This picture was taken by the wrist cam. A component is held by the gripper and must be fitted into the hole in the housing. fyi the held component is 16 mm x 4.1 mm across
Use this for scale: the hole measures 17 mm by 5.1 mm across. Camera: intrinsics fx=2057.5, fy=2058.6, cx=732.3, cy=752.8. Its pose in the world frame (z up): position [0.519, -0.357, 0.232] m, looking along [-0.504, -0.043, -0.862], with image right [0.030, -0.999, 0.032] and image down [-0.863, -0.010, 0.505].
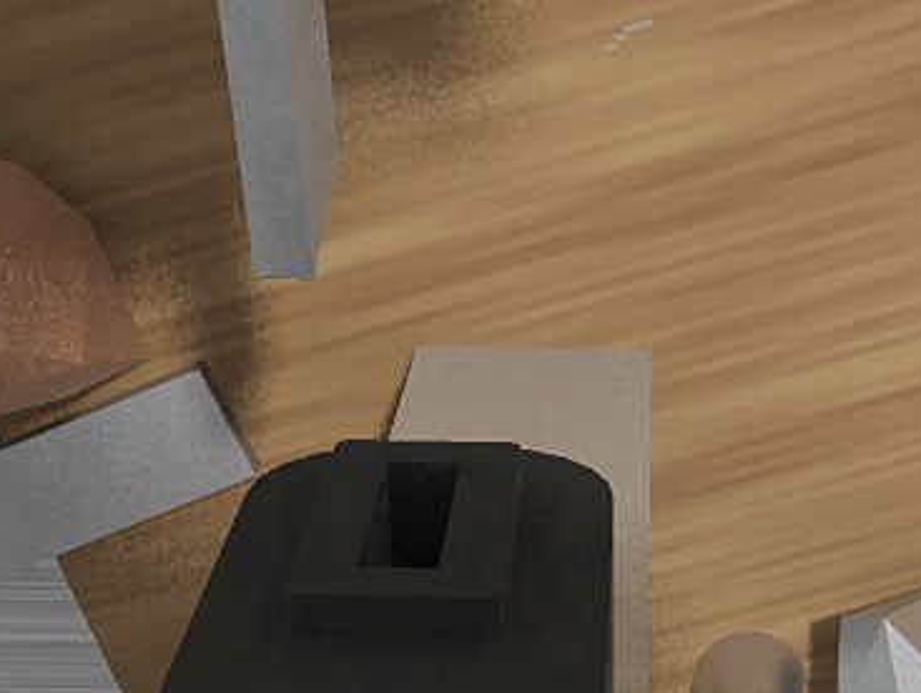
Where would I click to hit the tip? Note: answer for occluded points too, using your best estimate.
(299, 218)

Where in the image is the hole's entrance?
(411, 512)

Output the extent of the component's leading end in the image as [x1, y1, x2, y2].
[255, 160, 339, 281]

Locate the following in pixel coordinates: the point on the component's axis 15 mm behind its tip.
(276, 23)

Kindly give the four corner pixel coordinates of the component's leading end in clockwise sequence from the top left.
(285, 160), (339, 161), (314, 281), (255, 279)

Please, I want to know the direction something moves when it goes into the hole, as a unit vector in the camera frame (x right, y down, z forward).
[-0.03, 0.86, 0.50]

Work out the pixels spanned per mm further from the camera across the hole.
6.2

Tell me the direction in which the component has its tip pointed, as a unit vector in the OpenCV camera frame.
[-0.05, 0.69, 0.72]

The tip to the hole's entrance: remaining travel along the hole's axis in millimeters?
12 mm

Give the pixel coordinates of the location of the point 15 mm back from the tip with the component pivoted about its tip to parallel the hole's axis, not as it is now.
(282, 3)

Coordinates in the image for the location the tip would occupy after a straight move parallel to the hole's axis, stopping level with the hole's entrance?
(311, 375)

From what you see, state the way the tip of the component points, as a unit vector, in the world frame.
[-0.96, 0.01, -0.27]

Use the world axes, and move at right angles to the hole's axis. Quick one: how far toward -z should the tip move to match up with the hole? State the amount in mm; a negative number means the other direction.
-25

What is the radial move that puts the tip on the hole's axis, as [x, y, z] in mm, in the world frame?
[0.0, -10.2, 25.3]

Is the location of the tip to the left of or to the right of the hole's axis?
Left

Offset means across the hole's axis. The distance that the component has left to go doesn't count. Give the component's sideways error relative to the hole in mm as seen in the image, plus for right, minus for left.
-6 mm

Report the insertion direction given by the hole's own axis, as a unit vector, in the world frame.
[-1.00, 0.00, 0.00]

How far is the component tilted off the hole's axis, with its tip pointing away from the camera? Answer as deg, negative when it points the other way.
16

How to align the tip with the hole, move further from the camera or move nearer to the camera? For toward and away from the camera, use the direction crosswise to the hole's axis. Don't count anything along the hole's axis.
Nearer
